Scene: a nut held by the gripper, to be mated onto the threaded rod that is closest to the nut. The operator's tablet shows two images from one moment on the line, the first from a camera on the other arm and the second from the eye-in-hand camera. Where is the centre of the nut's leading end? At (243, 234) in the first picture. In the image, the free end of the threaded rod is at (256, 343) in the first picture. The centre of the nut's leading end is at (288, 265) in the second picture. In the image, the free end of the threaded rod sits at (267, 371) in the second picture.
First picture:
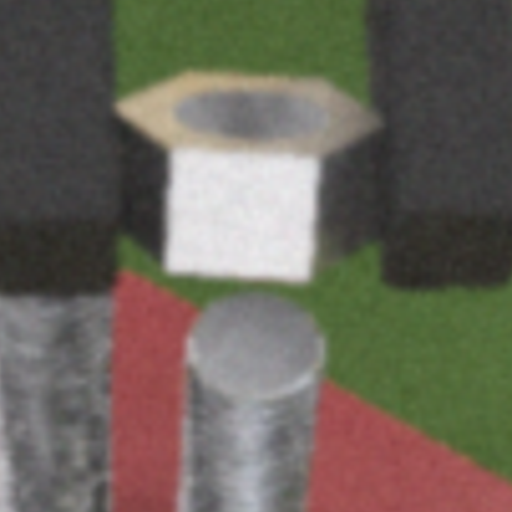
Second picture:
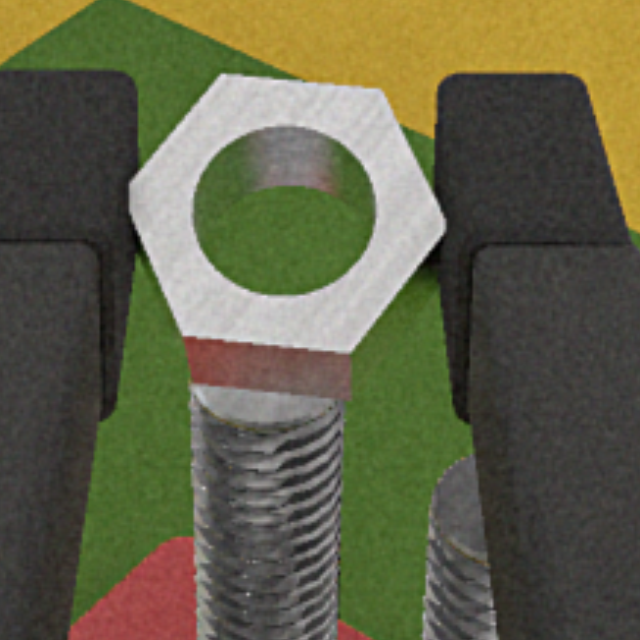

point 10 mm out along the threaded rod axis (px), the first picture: (263, 249)
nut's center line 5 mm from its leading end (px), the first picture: (247, 164)
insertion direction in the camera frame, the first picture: [0.00, 0.57, 0.82]
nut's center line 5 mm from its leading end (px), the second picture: (286, 233)
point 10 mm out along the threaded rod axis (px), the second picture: (267, 248)
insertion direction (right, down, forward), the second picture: [-0.01, 0.79, 0.61]
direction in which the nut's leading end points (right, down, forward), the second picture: [0.03, 0.42, 0.91]
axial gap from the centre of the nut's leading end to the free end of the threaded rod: 9.9 mm
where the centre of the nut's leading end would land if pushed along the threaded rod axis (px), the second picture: (288, 387)
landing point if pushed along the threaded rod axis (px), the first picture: (236, 327)
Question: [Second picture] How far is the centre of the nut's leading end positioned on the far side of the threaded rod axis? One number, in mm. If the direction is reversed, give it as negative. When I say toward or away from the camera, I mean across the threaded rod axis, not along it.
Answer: -1.4
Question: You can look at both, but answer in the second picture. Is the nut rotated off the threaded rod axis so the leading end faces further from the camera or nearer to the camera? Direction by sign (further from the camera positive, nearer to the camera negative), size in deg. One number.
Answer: 28
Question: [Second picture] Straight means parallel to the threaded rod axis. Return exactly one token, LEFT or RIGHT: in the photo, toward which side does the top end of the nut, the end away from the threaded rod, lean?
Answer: LEFT
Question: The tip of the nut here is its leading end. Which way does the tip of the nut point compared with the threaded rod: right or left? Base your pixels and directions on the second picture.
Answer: Right
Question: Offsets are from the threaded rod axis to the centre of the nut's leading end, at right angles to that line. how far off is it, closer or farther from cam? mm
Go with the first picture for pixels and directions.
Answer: farther, 1.3 mm
